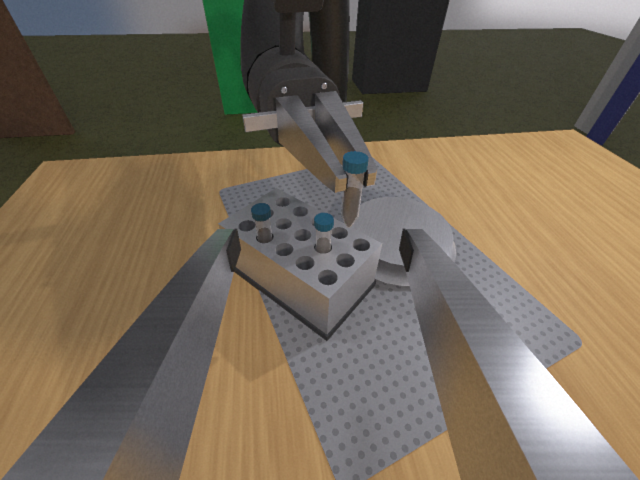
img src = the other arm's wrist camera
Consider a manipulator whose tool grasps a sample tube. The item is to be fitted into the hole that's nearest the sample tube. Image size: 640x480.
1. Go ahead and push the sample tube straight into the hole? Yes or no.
Yes. It's lined up and straight, so guide it straight in.

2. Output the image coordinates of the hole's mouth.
[345, 260]

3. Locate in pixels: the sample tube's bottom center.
[348, 226]

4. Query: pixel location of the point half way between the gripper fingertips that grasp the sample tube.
[357, 182]

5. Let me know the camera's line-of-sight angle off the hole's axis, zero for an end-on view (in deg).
42.5°

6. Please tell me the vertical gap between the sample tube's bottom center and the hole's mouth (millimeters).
36.7 mm

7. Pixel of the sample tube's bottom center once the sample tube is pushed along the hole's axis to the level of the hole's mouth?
[344, 260]
